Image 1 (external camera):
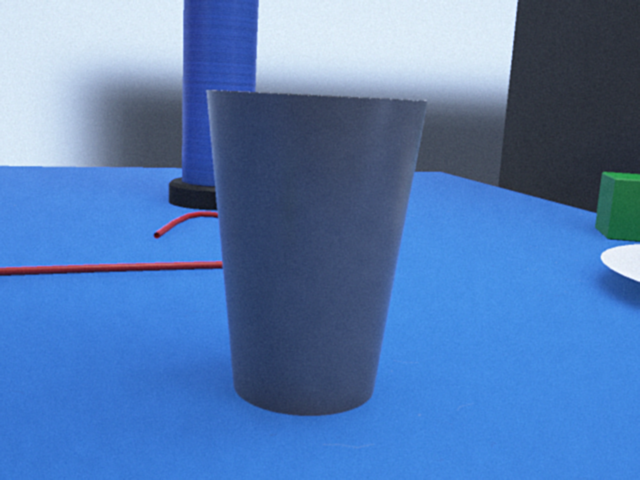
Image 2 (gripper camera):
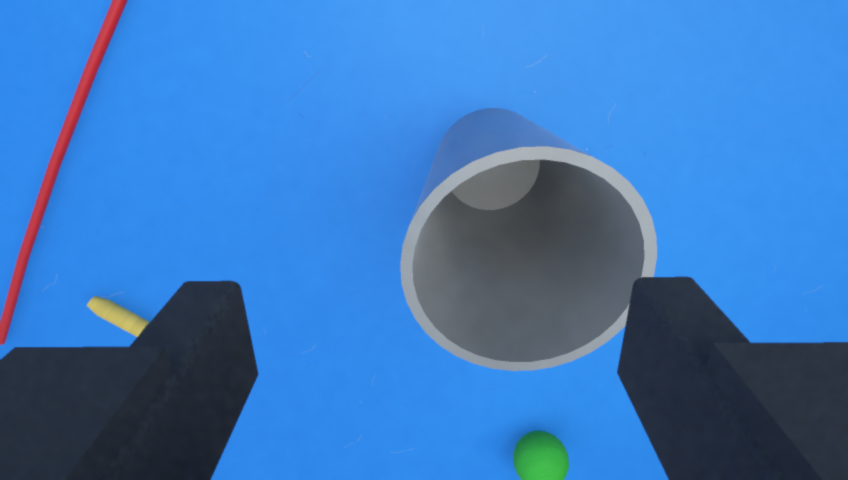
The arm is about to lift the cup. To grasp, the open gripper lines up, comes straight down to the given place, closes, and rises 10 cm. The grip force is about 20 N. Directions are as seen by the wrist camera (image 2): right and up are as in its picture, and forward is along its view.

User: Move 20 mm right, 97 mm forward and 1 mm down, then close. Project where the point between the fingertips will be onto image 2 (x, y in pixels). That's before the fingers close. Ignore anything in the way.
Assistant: [482, 286]

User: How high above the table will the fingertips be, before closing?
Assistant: 63 mm

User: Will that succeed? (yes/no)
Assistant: no
